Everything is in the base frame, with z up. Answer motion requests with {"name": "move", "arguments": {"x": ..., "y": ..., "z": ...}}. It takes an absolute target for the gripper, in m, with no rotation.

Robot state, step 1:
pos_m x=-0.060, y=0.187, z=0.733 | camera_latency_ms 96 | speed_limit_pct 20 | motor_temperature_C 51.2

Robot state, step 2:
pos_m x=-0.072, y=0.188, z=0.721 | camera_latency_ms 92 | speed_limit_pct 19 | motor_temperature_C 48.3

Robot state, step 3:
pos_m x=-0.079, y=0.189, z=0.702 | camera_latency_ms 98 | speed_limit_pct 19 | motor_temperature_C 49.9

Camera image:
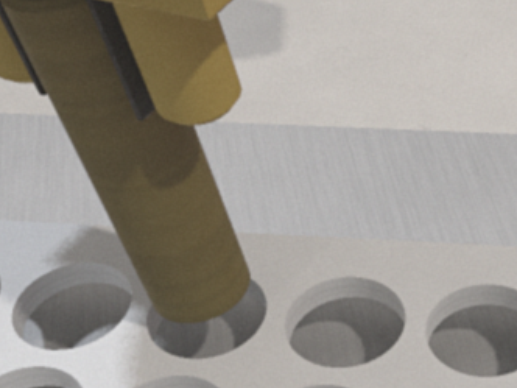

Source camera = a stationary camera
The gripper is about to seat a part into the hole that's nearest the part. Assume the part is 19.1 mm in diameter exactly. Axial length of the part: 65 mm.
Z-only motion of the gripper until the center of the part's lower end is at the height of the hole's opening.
{"name": "move", "arguments": {"x": -0.079, "y": 0.189, "z": 0.698}}
